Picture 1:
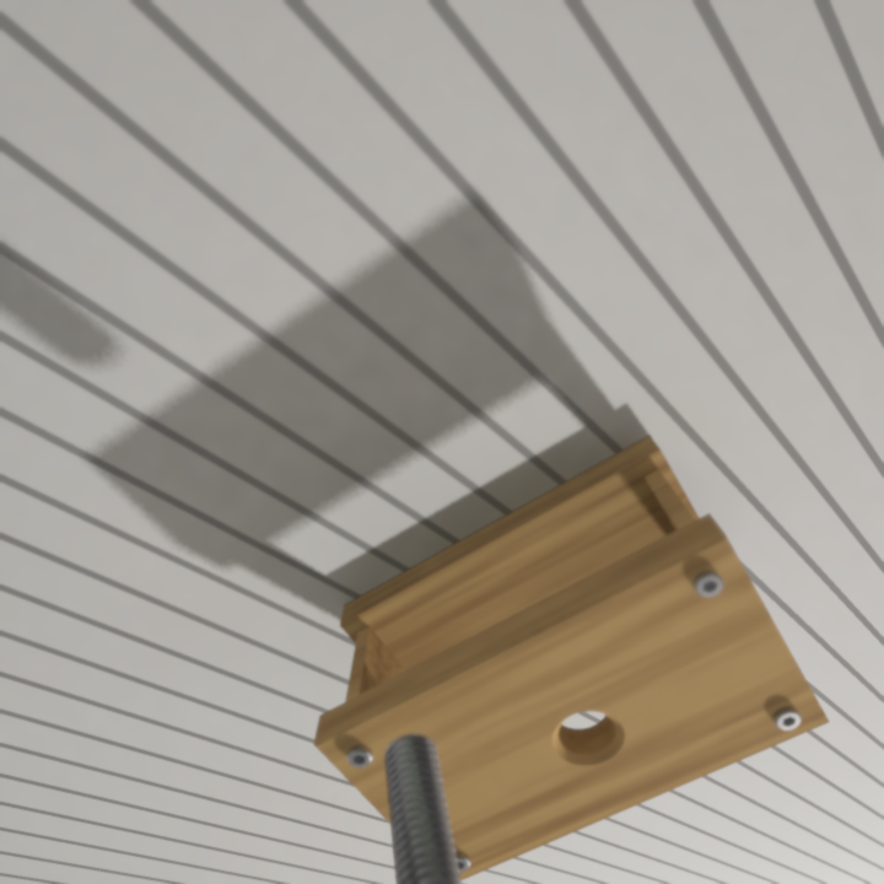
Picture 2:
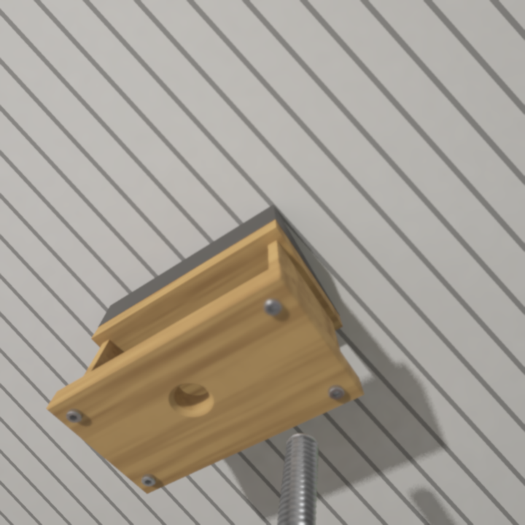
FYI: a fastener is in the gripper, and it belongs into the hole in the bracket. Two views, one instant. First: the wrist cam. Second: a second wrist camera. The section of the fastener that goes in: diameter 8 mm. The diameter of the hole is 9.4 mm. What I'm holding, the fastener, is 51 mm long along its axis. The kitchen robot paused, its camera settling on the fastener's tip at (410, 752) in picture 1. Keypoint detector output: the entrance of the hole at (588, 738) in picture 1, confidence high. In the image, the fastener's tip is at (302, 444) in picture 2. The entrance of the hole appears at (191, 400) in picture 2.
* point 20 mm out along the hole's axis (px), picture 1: (618, 857)
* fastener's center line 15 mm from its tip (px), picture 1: (423, 848)
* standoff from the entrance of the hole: 8.2 mm
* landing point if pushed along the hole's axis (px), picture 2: (299, 417)
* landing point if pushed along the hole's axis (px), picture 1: (412, 709)
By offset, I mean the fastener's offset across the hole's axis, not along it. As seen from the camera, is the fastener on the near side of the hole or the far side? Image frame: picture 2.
far
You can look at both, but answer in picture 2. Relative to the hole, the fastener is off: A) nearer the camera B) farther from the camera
B
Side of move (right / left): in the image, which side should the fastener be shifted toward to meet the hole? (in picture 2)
Left
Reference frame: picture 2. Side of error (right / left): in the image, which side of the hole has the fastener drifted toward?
Right
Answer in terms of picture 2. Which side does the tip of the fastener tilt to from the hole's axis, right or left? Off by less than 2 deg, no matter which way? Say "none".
right
